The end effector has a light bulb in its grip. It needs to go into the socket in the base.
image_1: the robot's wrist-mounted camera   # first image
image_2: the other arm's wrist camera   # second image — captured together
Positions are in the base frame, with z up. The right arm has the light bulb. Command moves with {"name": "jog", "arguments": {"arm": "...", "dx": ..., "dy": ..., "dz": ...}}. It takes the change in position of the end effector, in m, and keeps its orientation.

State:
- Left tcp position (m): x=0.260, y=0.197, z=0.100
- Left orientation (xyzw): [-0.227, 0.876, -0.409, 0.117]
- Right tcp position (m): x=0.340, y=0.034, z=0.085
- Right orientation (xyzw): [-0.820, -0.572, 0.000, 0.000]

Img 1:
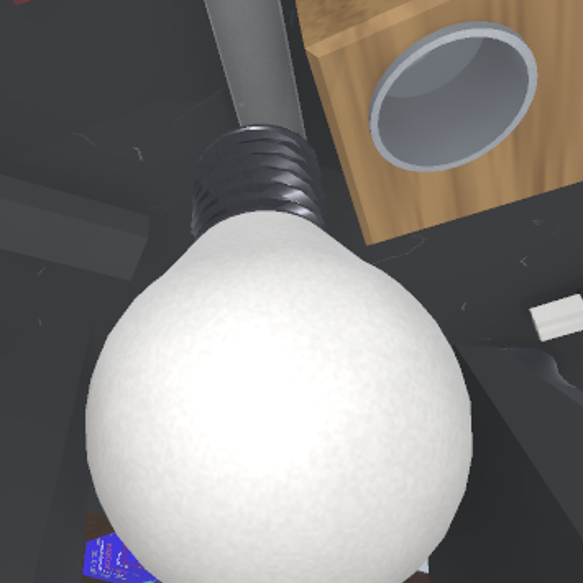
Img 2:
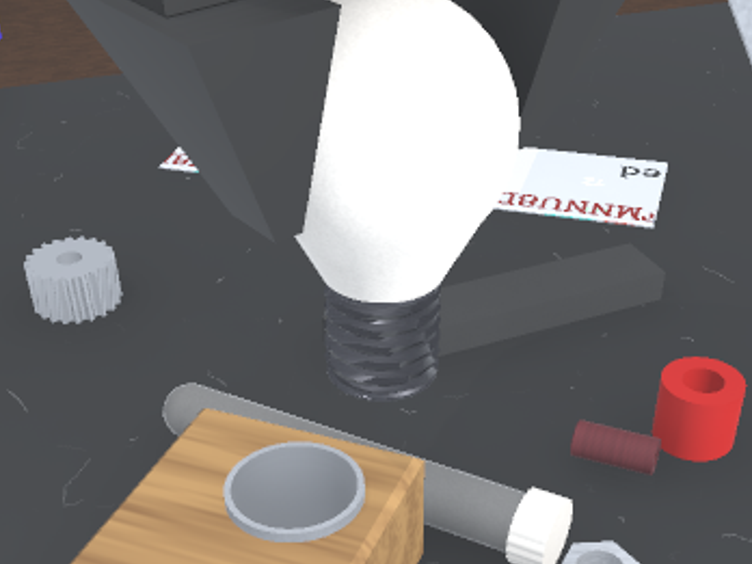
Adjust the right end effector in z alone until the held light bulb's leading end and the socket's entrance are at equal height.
{"name": "jog", "arguments": {"arm": "right", "dx": 0.000, "dy": 0.000, "dz": -0.005}}
